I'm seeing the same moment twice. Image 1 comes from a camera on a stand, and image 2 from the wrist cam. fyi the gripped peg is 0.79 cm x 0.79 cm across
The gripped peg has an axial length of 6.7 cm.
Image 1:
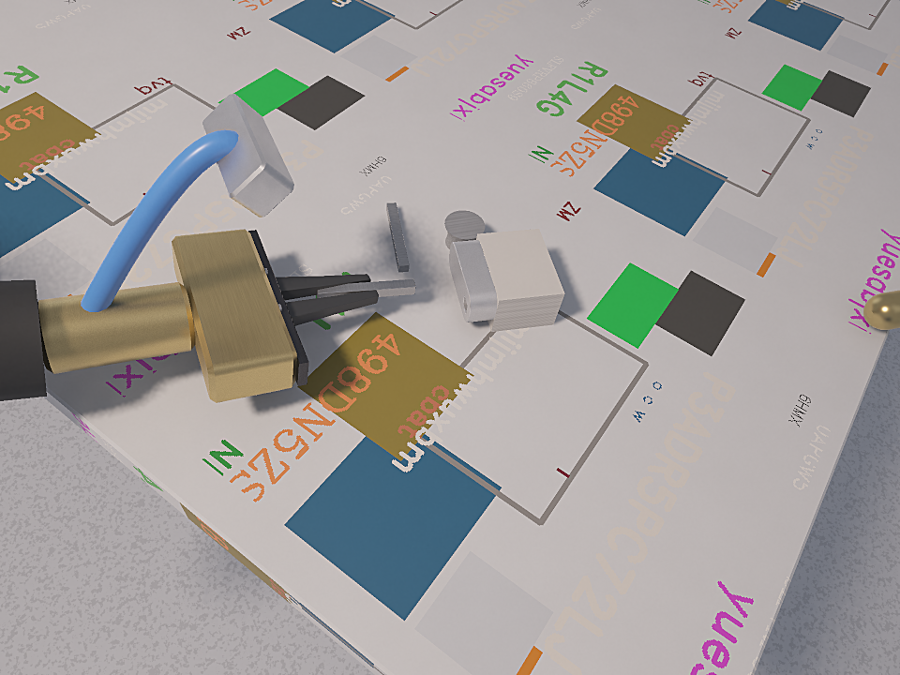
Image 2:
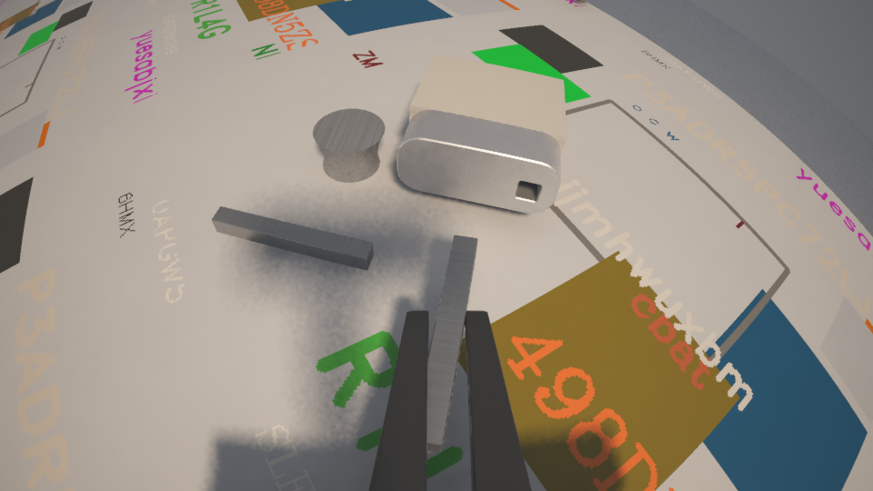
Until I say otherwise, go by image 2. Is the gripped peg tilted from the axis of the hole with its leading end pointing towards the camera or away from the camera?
Away

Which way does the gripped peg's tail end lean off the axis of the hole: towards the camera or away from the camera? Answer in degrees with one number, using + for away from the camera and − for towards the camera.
-3

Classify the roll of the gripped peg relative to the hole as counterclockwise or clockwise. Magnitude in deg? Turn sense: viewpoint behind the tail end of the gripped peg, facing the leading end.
Counterclockwise, 5 deg

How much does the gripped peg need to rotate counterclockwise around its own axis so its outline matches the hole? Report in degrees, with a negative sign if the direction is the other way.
-5

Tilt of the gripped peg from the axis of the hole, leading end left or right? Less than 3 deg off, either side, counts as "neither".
neither

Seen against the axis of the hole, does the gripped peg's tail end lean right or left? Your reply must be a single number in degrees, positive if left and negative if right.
-1

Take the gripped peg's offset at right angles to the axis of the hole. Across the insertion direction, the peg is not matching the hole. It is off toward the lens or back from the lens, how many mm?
Toward the lens, 3 mm.
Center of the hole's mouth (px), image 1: (465, 304)
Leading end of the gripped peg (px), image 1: (414, 286)
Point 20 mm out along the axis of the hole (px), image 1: (436, 307)
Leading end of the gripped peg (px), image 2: (465, 244)
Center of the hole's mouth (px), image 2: (528, 191)
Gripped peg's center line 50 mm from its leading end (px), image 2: (438, 385)
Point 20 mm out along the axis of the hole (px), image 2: (524, 231)
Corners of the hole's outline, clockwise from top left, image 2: (519, 181), (542, 186), (536, 202), (514, 197)
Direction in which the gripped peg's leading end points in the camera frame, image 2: [0.18, -0.73, 0.66]
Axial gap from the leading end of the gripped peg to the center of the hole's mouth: 0.032 m
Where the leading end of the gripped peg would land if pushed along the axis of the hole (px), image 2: (478, 178)
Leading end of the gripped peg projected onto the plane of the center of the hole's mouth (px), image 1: (459, 282)

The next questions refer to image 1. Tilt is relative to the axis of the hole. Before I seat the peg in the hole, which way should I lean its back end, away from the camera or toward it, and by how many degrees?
Away from the camera, by 3 degrees.

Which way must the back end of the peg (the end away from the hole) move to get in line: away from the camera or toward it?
Away from the camera
